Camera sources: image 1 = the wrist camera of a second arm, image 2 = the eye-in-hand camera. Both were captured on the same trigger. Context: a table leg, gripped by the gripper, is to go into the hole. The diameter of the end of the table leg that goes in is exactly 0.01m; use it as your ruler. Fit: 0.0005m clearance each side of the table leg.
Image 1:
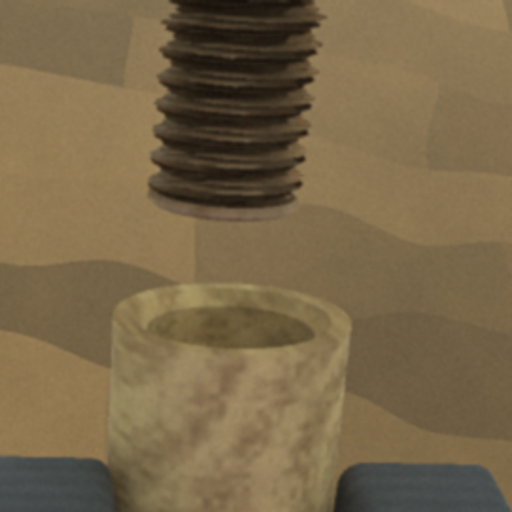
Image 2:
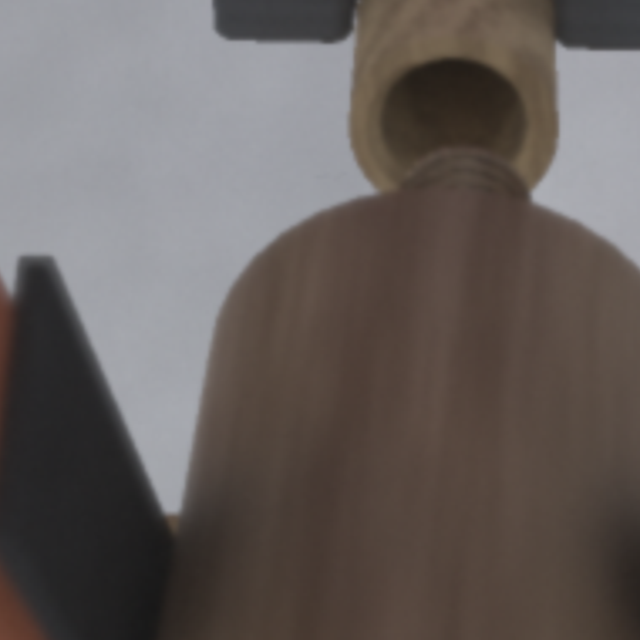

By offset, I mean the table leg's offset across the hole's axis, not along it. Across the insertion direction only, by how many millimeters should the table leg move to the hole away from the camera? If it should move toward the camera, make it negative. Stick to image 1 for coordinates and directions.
-1 mm
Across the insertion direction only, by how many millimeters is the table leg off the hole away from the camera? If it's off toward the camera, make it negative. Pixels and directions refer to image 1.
+1 mm
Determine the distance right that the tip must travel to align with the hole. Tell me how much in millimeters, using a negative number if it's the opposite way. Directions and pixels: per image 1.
1
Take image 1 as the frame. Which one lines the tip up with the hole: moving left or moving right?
Right
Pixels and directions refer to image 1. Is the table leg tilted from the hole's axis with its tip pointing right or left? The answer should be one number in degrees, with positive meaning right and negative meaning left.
-2
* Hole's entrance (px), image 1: (231, 316)
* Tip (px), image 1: (222, 204)
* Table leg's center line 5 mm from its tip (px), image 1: (231, 123)
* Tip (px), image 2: (465, 203)
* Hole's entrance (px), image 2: (453, 131)
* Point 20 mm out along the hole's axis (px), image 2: (450, 302)
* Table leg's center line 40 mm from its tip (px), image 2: (430, 611)
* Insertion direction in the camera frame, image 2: [-0.01, -0.76, 0.65]
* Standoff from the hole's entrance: 7 mm
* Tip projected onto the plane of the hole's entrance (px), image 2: (466, 146)
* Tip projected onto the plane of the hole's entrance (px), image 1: (214, 311)
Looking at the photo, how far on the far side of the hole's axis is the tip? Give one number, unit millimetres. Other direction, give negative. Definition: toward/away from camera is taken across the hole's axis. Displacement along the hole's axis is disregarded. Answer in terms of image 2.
1
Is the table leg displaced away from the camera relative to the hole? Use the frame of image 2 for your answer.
Yes
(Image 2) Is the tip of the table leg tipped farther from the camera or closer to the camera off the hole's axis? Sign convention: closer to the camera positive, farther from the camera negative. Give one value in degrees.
1
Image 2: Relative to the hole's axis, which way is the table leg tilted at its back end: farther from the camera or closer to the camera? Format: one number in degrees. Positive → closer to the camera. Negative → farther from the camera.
-1
